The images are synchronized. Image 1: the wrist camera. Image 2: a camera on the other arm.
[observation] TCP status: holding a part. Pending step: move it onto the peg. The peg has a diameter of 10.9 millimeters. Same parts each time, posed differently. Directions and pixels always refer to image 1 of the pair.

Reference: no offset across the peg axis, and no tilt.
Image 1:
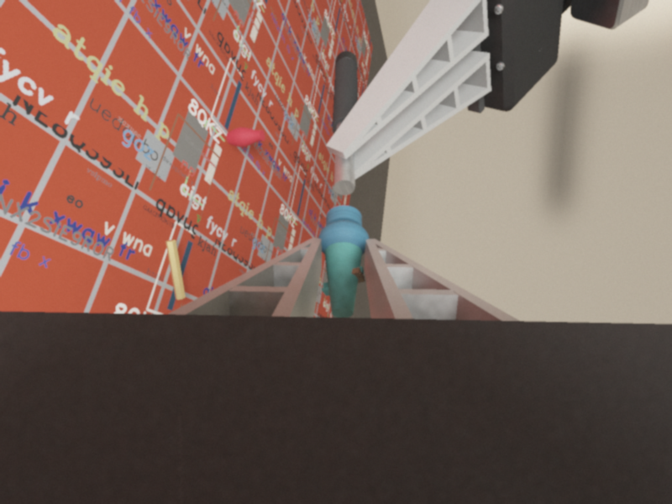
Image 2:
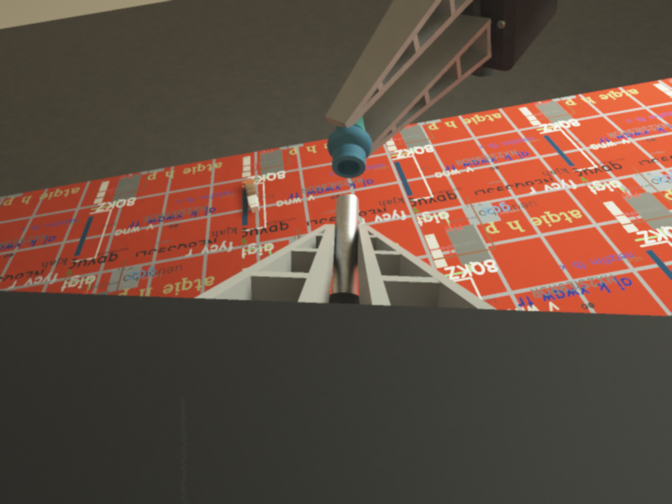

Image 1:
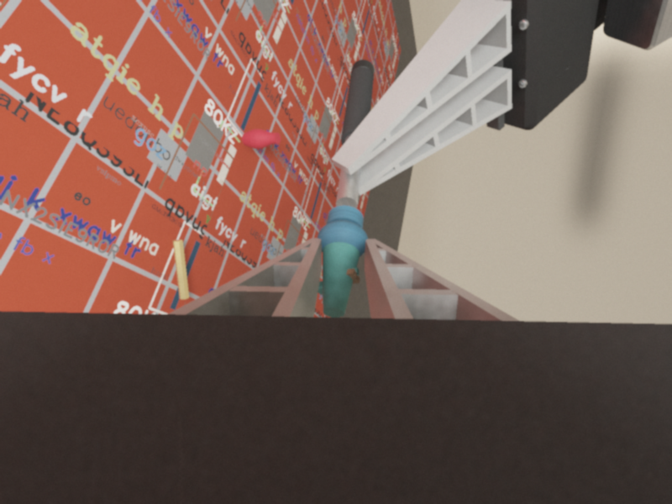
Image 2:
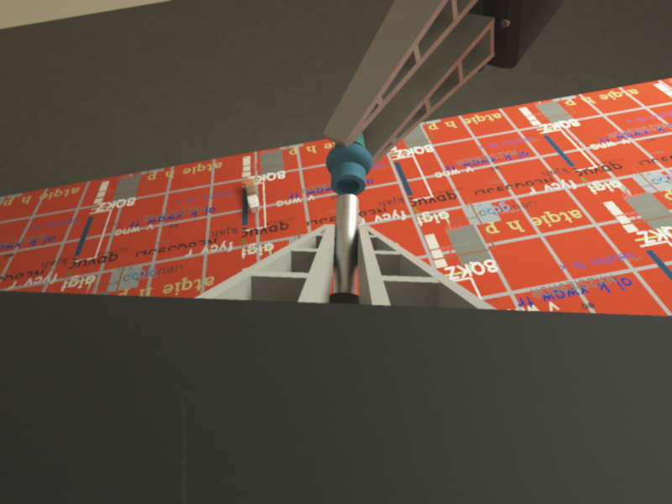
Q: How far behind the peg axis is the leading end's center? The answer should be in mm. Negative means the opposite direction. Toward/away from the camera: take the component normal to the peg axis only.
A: -0.1
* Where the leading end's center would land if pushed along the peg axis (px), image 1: (347, 204)
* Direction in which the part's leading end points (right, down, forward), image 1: [0.11, -0.81, 0.58]
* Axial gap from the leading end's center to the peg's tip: 8.6 mm

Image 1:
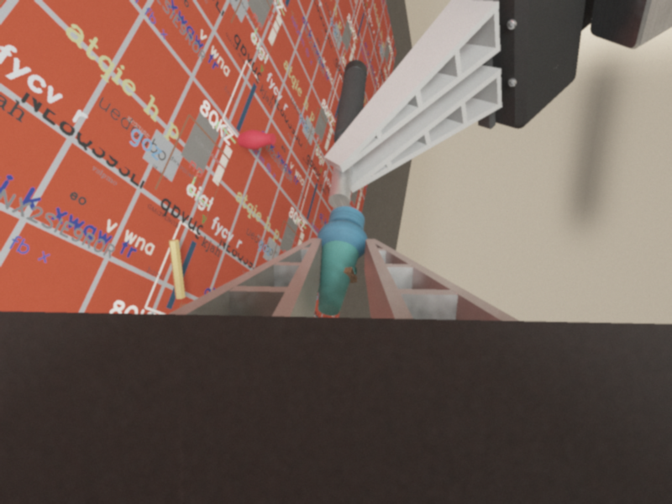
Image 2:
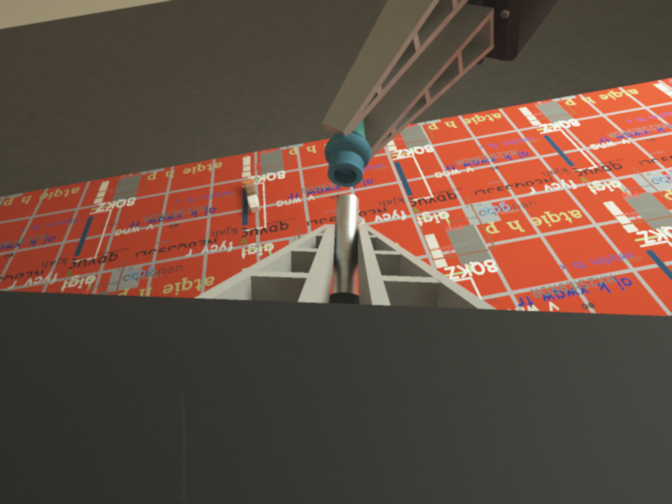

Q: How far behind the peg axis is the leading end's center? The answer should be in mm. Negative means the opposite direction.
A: -0.5
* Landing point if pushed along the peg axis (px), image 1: (348, 202)
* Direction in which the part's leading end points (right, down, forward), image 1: [0.16, -0.77, 0.62]
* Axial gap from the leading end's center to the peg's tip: 11.4 mm

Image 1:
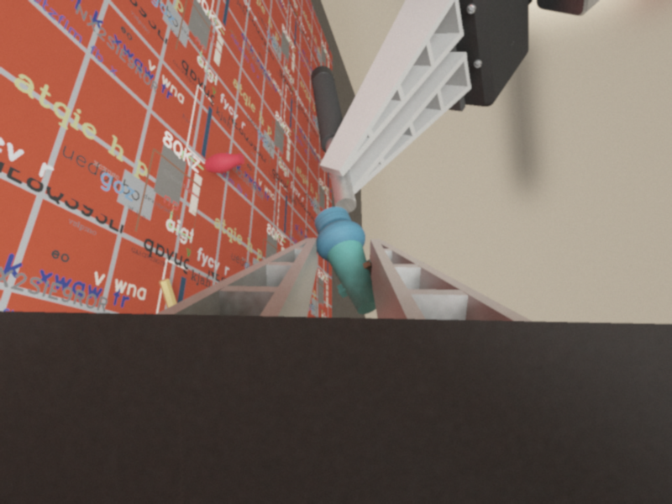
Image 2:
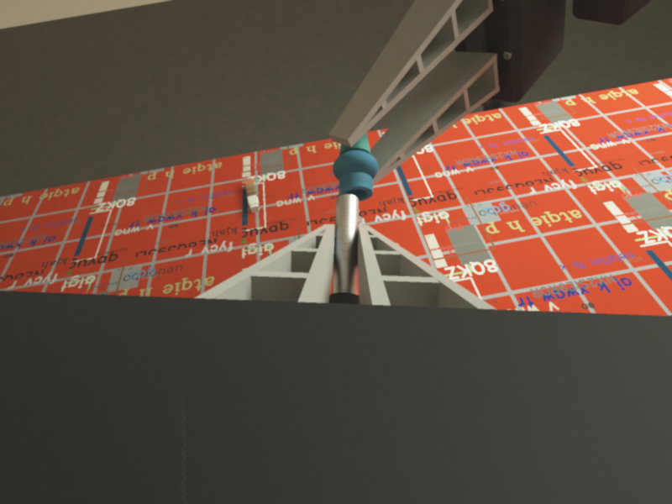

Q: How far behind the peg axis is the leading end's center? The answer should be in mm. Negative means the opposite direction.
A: -2.0
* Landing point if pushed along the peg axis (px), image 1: (329, 206)
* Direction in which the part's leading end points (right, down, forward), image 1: [-0.29, -0.75, 0.60]
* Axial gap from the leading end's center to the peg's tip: 9.4 mm

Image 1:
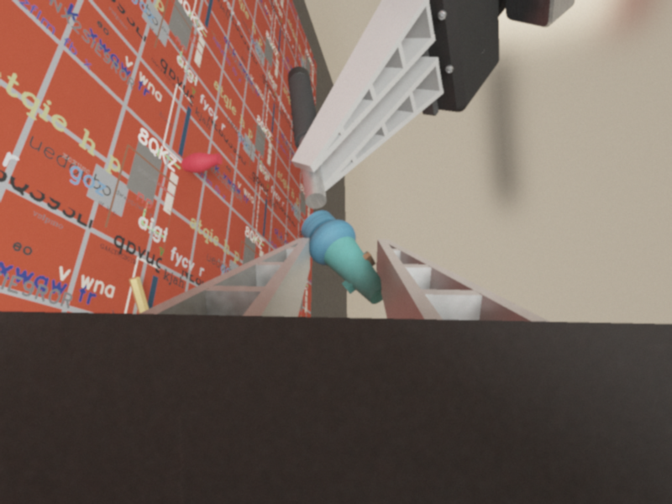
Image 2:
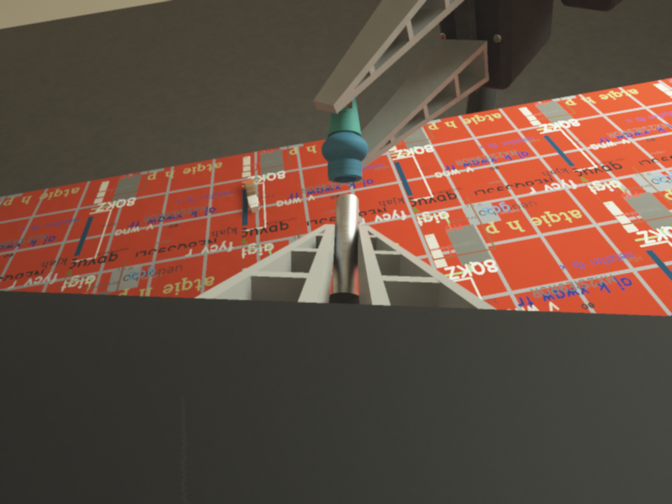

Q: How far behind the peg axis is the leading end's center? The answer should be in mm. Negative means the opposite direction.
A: 2.2
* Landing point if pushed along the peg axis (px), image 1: (314, 204)
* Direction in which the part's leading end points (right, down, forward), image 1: [-0.52, -0.60, 0.61]
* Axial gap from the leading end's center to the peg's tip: 14.8 mm

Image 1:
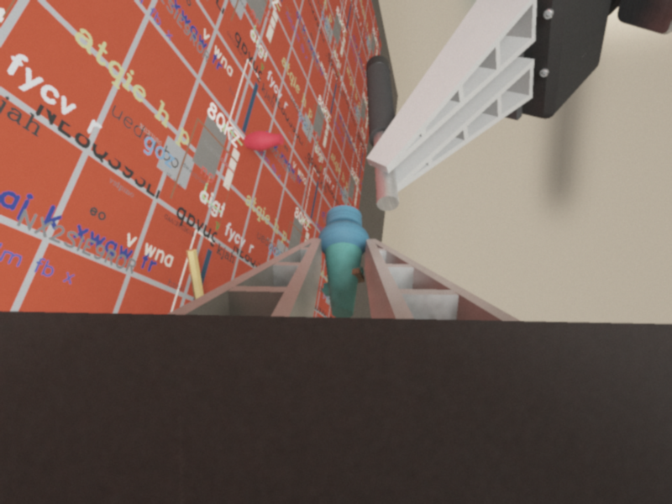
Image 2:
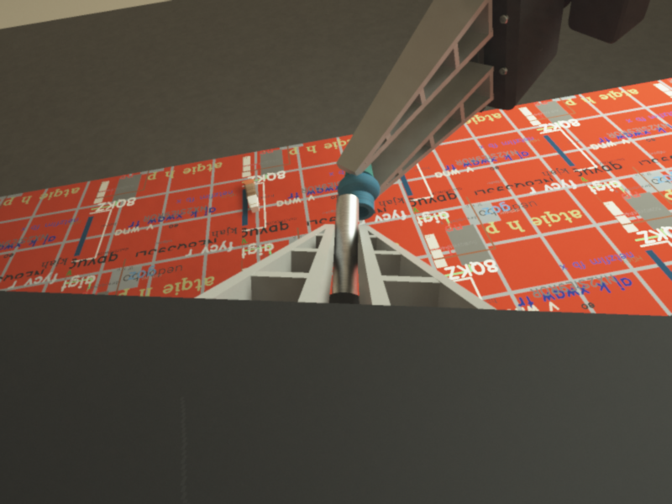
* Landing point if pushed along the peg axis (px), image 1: (344, 205)
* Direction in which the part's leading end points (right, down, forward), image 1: [0.02, -0.81, 0.58]
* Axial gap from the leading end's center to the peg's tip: 7.7 mm
